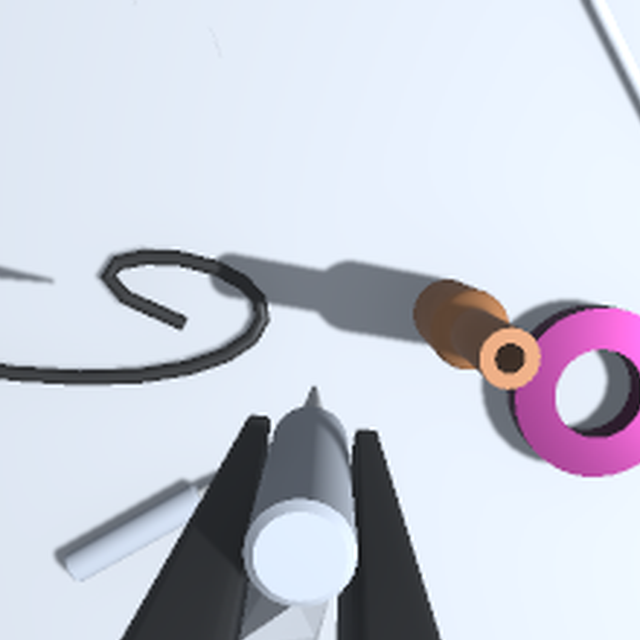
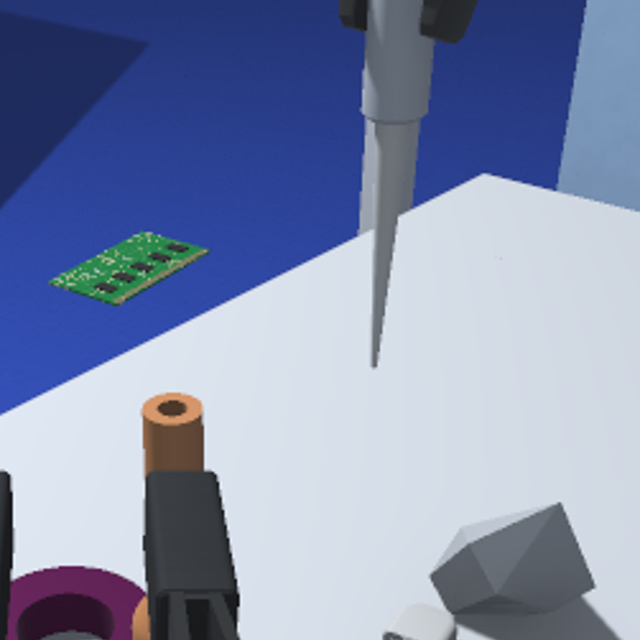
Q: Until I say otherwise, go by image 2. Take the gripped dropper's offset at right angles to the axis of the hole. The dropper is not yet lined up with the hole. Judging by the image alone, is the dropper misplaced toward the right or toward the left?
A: Toward the right

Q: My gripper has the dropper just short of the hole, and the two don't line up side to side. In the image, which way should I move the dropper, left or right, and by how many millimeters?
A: Left, 40.9 mm

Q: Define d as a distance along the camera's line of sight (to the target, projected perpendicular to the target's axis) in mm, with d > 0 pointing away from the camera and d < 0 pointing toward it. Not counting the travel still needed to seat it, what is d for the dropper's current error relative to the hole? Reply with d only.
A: -11.9
